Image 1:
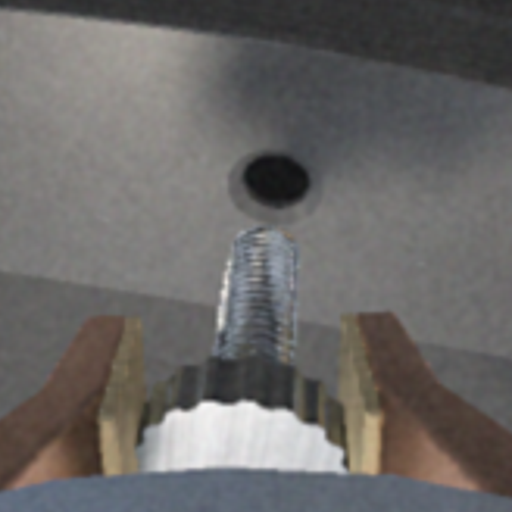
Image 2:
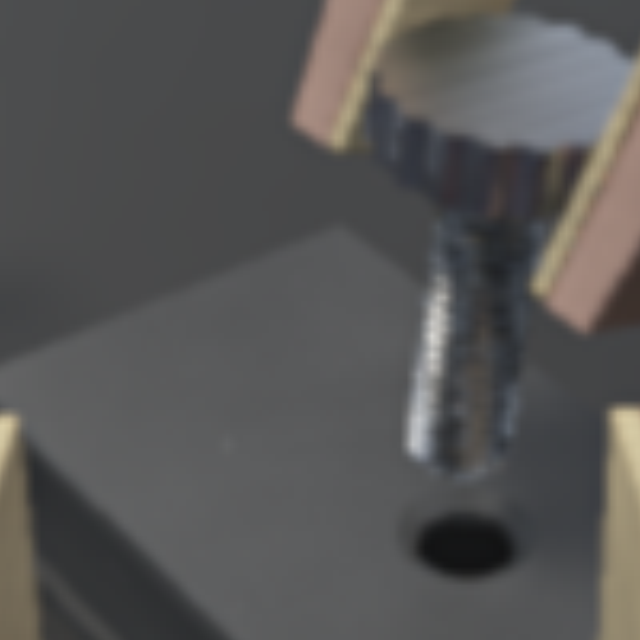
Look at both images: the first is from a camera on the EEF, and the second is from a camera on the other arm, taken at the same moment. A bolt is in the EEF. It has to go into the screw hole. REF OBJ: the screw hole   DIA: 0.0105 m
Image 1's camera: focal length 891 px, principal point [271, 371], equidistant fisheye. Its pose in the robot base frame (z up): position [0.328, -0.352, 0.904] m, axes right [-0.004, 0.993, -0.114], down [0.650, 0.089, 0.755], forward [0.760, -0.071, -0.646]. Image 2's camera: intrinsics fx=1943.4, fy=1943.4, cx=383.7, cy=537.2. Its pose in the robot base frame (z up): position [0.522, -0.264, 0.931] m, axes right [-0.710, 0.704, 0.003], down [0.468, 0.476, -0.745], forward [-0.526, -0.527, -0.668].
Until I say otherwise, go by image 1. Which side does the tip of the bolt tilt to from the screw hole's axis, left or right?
left
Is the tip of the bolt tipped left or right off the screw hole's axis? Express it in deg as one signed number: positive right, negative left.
-2
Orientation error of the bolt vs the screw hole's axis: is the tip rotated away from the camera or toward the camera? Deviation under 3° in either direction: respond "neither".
away
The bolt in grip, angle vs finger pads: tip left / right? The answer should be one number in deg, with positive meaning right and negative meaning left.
5
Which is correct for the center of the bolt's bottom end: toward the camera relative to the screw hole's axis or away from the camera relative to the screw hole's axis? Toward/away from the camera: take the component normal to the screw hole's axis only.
away
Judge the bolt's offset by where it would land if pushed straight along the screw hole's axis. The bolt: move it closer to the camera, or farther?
Closer
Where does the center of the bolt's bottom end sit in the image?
[265, 250]
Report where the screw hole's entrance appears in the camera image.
[274, 188]
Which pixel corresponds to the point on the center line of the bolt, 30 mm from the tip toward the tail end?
[247, 407]
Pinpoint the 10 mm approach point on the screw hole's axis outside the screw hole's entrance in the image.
[267, 231]
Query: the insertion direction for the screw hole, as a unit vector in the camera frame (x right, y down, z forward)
[0.11, -0.75, 0.65]
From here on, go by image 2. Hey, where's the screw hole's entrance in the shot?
[466, 532]
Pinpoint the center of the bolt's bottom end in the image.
[457, 449]
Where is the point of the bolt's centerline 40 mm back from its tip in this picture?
[511, 79]
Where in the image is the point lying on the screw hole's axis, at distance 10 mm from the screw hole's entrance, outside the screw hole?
[469, 457]
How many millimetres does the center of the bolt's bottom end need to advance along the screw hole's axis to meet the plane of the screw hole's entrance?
12.2 mm
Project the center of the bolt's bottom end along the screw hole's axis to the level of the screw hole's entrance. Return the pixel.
[454, 541]
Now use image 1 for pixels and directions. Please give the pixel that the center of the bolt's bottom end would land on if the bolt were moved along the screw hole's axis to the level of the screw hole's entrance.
[275, 198]
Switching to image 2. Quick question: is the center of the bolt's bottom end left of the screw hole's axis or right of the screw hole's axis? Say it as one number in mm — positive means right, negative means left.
-1.2
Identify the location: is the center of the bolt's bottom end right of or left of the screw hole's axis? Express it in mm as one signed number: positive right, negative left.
-1.2
